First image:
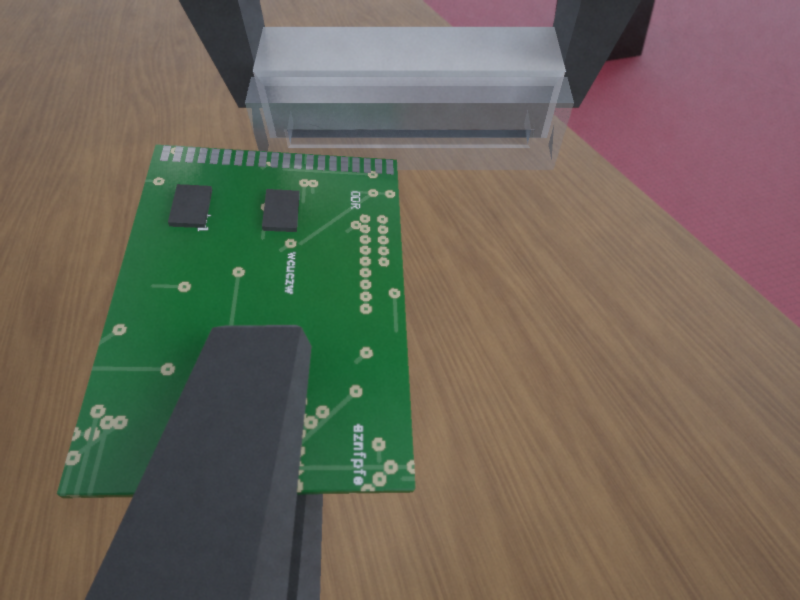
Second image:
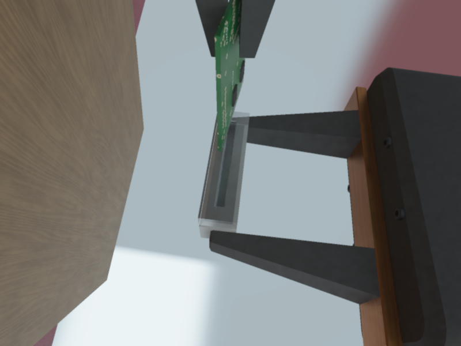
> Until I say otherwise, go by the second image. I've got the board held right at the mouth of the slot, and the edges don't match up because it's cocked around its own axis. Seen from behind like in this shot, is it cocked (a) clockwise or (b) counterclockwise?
a
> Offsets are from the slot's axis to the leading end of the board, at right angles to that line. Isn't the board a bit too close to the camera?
No
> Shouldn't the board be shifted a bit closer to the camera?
Yes
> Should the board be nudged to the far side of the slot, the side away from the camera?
No
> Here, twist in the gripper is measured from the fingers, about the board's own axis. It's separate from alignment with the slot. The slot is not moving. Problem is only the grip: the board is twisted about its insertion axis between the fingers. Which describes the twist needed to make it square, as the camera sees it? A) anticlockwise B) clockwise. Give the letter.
A
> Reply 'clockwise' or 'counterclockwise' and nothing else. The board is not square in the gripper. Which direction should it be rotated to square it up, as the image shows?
counterclockwise
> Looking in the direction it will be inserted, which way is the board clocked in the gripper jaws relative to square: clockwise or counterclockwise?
Clockwise
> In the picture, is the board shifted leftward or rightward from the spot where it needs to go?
It's shifted rightward.
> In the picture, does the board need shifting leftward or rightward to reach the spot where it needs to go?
It needs shifting leftward.
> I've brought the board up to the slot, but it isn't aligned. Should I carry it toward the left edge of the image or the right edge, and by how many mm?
The left edge, 1 mm
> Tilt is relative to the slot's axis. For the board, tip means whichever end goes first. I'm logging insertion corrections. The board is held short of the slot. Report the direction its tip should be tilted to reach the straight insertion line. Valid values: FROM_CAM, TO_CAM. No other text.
TO_CAM
